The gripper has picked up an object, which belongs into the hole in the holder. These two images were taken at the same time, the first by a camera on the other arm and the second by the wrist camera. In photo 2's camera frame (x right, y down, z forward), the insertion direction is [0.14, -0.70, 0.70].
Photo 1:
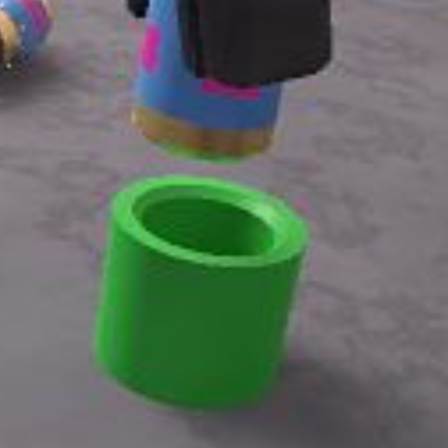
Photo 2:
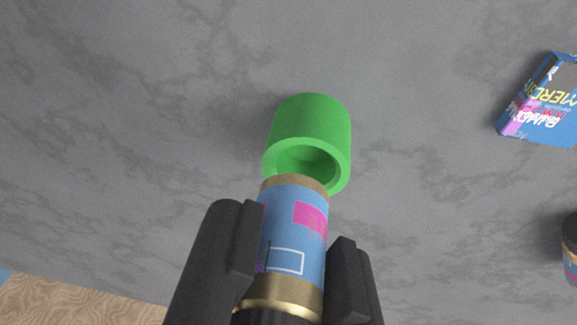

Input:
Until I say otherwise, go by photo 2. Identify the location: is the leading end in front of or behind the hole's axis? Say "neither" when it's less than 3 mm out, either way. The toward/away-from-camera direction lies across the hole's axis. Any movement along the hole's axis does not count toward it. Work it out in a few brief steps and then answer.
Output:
Photo 2: leading end at (294, 191), hole at (304, 171)
Photo 1: leading end at (199, 139), hole at (210, 218)
Let g be the gap along the axis, d the offset away from photo 2's camera, and s the offset to the right in photo 2
s ≈ -2.9 mm
In photo 2 it looks 7.7 mm out along the axis: 0.73 g + 0.68 d + 0.01 s = 7.7
In photo 1 it looks -4.2 mm across the axis (right is positive): 0.71 d - 0.71 s = -4.2
Solving: g = 18.8 mm, d = -8.8 mm
Answer: In front
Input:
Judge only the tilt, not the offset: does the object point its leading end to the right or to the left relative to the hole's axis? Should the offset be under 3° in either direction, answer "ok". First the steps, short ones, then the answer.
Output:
Leading end at (294, 191)
30 mm back along its center line: (282, 271)
If it were straight, that would be at (281, 268)
The difference has a component of 1.7 px to the right
At about 3.35 px/mm, that's 1.7 / 3.35 = 0.5 mm
Its back end leans asin(0.5 / 30) = 1° that way, so its leading end points to the left
Answer: ok
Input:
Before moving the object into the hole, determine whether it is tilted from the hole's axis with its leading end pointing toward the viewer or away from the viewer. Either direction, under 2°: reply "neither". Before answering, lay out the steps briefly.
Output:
If it were straight, the object would be seen about 51° from end-on
It's seen about 54° from end-on
Its back end leans 54 - 51 = 3° away from the viewer, so its leading end points toward the viewer
Answer: Toward
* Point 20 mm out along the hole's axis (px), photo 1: (226, 121)
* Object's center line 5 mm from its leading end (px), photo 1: (204, 113)
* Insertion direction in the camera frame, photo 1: [-0.05, 0.83, 0.56]
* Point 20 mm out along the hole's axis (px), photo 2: (299, 209)
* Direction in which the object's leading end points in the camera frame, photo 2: [0.13, -0.74, 0.66]
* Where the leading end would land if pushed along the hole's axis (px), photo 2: (300, 155)
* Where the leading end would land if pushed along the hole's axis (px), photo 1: (185, 232)
